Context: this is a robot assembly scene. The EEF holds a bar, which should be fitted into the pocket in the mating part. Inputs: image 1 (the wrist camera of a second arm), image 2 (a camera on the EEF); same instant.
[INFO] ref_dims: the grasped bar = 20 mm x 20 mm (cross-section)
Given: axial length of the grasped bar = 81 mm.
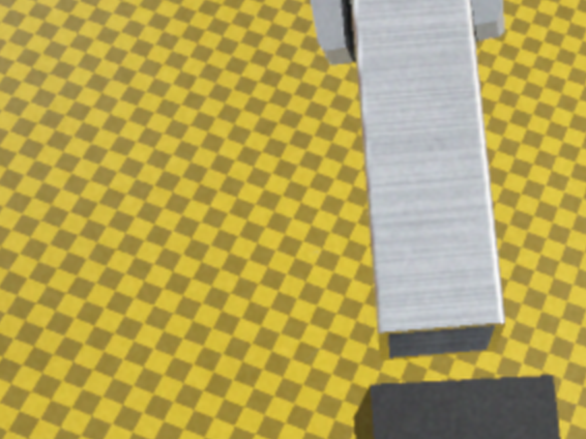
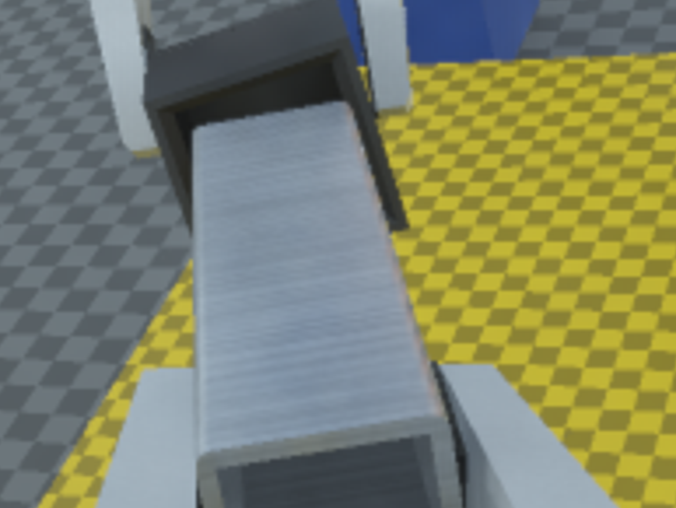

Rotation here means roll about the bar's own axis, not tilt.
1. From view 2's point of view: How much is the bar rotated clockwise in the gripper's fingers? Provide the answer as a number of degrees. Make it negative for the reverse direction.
-10

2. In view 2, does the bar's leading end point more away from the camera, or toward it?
Away

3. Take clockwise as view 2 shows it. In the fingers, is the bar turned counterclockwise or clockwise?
Counterclockwise
